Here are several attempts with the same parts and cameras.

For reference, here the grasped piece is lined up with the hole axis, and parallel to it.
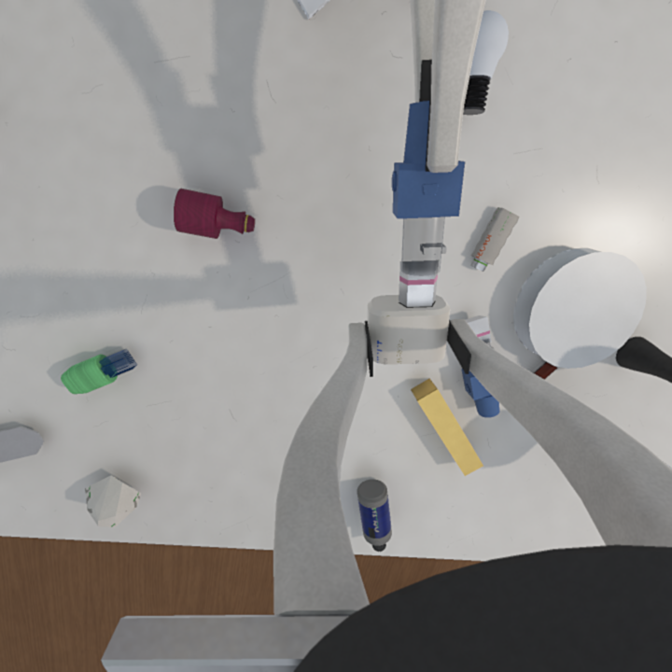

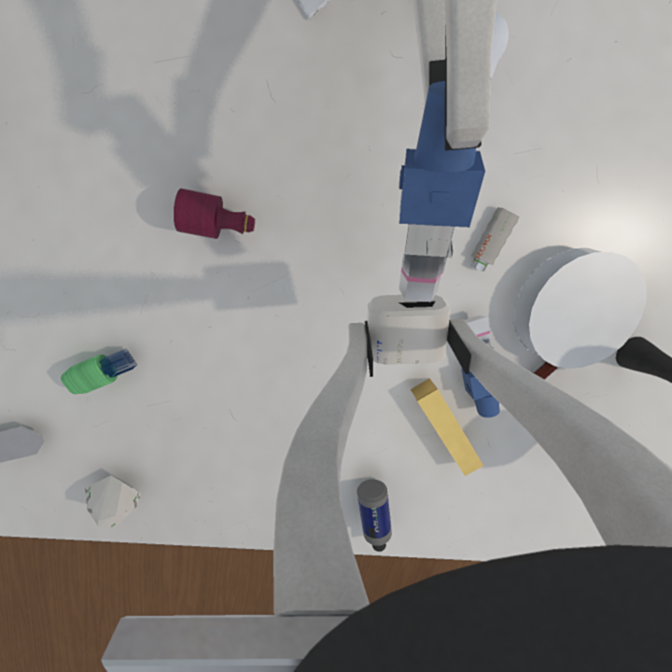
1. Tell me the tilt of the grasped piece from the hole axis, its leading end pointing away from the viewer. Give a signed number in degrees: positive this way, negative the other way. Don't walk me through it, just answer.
+20.1
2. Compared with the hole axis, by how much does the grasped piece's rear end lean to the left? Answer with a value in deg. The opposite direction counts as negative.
-5.1
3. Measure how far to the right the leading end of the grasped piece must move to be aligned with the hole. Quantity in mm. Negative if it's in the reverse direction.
0
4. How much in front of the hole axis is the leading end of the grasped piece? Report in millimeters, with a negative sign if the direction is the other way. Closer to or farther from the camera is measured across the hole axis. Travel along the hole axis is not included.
+4
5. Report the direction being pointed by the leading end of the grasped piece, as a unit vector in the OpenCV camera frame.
[0.03, 0.66, 0.75]

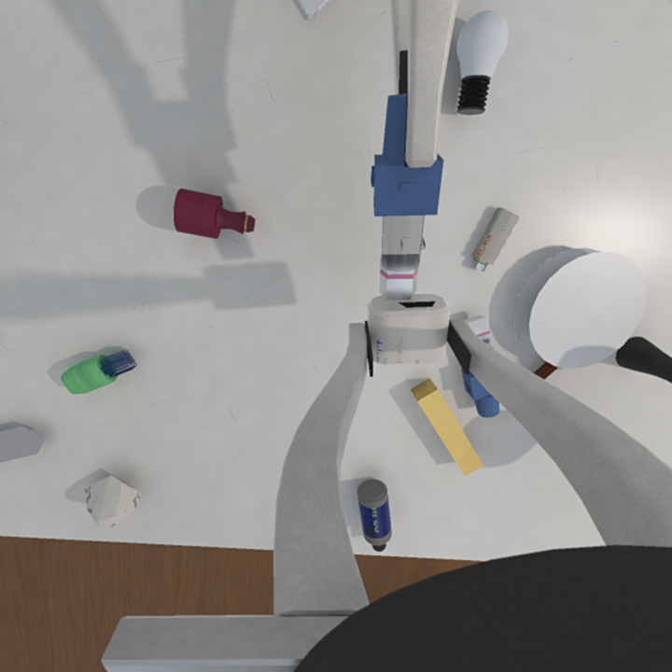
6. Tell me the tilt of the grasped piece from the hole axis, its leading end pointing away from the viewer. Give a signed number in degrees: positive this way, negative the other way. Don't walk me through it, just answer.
+7.8
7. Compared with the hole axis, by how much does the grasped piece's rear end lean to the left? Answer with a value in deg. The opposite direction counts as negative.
-1.5
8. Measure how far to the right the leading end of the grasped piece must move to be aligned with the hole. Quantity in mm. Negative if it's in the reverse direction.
+8
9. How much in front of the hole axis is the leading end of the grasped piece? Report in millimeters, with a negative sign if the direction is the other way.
-2
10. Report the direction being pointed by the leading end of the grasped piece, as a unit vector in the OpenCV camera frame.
[0.04, 0.81, 0.59]

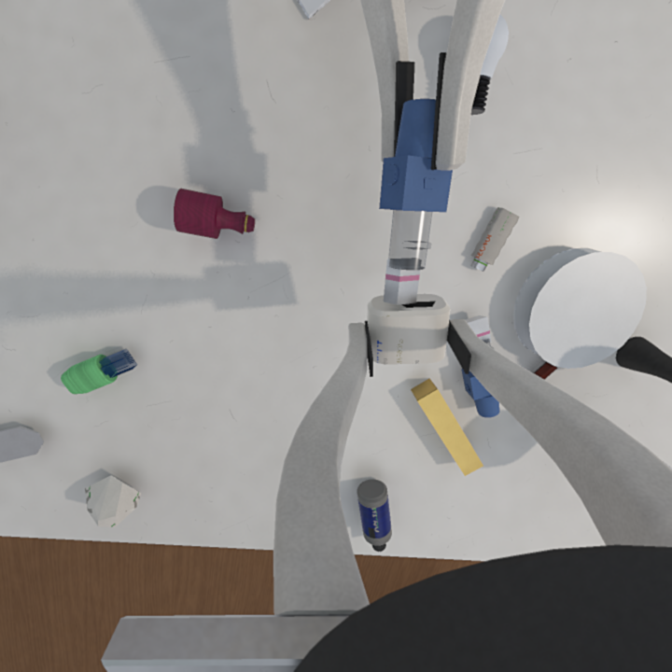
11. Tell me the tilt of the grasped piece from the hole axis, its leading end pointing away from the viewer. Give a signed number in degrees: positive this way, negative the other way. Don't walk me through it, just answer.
-8.3
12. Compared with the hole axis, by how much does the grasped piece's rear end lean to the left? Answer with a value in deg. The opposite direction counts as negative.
-3.7
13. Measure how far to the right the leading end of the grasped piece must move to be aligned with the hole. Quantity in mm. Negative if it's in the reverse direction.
+7
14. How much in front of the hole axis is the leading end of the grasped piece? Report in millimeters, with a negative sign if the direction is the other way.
+1
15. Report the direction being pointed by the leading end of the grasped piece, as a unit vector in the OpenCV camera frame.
[-0.05, 0.93, 0.35]

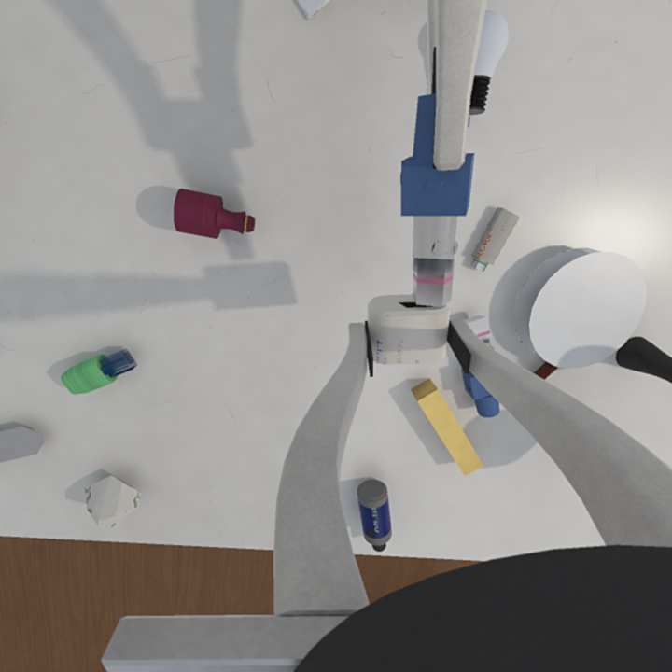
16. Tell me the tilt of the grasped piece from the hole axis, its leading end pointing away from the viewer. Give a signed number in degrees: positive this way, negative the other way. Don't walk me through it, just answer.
+3.2
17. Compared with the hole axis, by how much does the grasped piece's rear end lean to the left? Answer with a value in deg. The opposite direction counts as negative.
+1.5
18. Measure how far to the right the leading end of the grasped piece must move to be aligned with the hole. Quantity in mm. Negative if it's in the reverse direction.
-5
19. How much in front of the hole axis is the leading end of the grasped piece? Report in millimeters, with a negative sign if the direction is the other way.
+2
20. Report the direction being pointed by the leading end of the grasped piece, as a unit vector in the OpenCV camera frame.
[0.08, 0.86, 0.51]

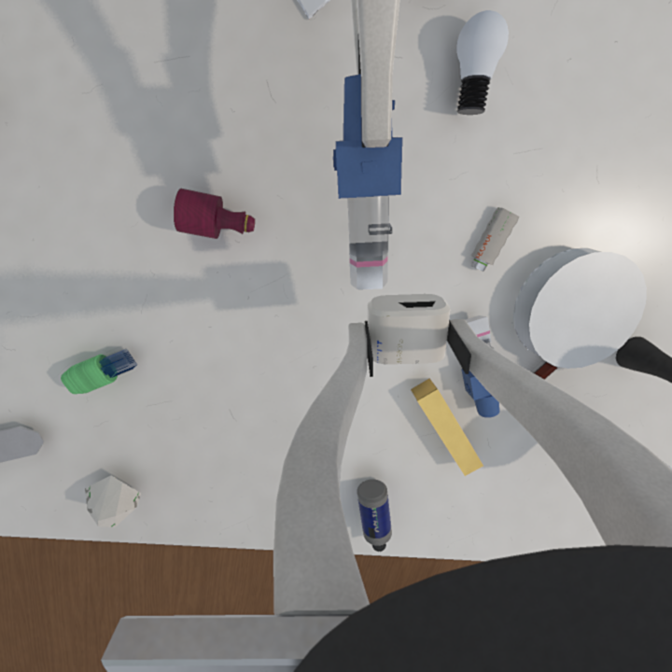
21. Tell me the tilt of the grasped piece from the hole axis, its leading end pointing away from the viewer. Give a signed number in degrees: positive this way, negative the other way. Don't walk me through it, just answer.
+1.5
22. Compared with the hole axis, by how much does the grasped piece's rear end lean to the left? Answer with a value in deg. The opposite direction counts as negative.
+0.6
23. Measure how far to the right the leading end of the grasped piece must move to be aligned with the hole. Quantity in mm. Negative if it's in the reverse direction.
+20
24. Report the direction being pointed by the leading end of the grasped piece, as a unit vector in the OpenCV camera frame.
[0.06, 0.87, 0.49]

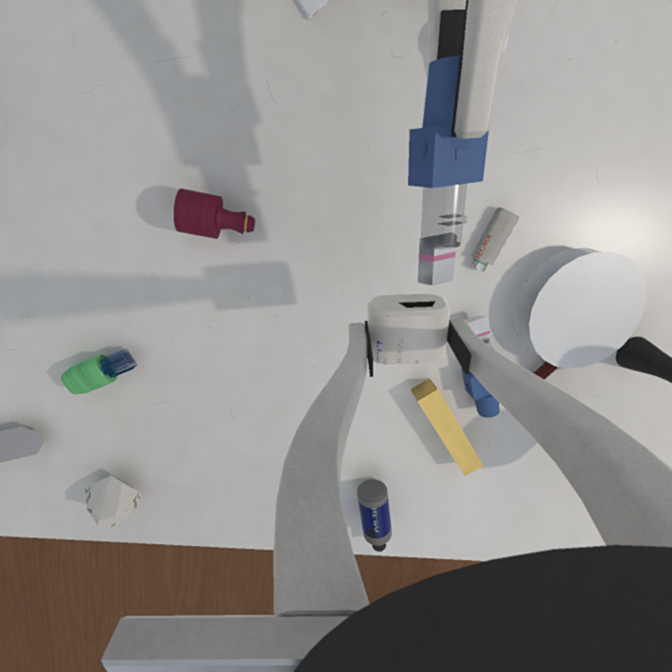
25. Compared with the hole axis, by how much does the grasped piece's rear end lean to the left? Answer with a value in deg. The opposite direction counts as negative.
+1.1
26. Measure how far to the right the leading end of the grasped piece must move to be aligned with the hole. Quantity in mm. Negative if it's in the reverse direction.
-7
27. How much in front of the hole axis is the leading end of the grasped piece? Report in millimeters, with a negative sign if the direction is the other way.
0
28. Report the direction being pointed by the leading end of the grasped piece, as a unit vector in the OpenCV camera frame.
[0.06, 0.88, 0.47]

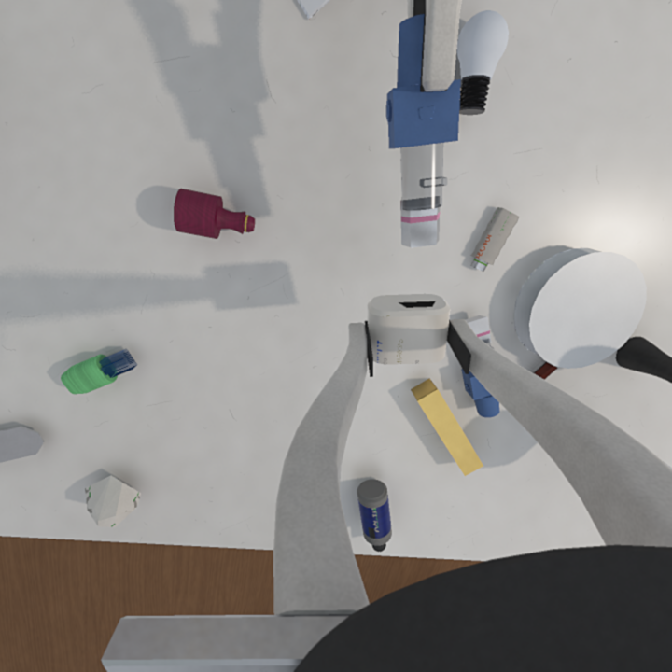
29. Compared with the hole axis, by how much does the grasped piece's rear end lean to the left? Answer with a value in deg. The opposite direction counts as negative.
+3.8
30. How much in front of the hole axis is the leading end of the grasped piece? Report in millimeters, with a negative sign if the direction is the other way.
-8
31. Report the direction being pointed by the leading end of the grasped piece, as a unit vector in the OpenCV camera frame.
[0.11, 0.88, 0.46]
